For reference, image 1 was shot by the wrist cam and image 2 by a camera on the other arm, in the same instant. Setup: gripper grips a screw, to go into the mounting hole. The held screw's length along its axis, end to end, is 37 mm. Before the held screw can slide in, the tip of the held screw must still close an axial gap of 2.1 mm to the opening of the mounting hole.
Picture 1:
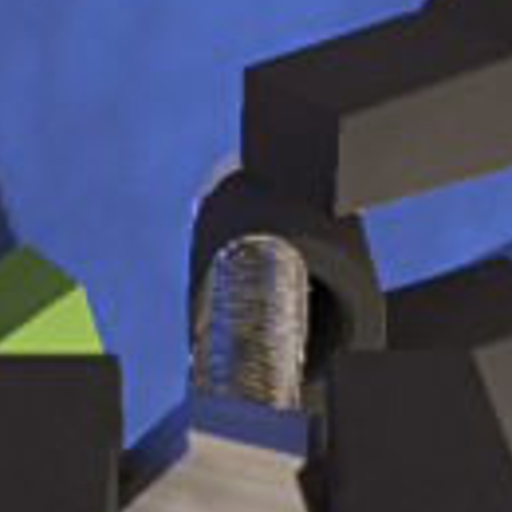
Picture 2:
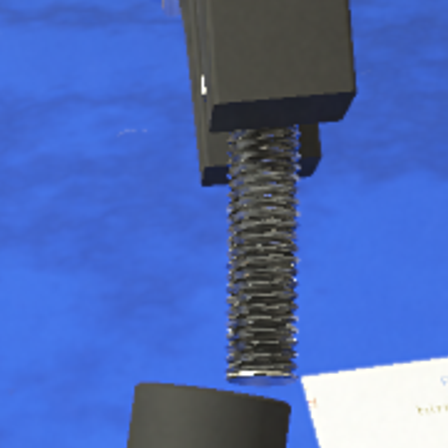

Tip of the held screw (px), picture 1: (259, 277)
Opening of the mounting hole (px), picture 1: (287, 326)
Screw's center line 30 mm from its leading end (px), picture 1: (230, 477)
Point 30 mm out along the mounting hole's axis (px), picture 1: (304, 485)
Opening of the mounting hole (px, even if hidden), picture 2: (213, 393)
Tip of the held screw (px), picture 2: (261, 381)
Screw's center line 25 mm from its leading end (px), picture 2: (263, 154)
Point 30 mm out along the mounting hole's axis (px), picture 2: (252, 109)
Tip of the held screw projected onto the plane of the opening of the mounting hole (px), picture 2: (258, 401)
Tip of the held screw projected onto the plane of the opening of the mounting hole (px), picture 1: (258, 269)
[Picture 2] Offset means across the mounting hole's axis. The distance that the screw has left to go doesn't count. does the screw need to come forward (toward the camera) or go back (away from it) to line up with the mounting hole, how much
forward, 3 mm
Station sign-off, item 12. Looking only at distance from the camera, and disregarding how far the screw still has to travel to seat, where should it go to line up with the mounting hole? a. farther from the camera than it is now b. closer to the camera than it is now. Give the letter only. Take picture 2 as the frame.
b
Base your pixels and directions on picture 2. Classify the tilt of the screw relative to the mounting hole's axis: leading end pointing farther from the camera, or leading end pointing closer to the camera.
Closer
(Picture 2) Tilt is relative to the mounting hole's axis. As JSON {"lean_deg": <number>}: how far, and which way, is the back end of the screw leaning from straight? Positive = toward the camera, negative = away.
{"lean_deg": -4}
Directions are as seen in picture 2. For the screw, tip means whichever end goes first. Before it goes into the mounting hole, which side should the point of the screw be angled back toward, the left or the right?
It should be angled back toward the left.
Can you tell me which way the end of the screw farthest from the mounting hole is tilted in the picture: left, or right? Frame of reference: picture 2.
Left
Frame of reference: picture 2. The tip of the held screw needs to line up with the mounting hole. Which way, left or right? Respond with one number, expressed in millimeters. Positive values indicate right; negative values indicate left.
-5
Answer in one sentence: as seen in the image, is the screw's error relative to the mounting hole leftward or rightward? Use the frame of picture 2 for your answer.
Its error is rightward.
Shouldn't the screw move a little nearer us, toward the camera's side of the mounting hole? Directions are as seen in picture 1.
No
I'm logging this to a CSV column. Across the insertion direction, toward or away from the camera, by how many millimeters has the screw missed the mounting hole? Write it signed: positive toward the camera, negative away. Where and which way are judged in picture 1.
5
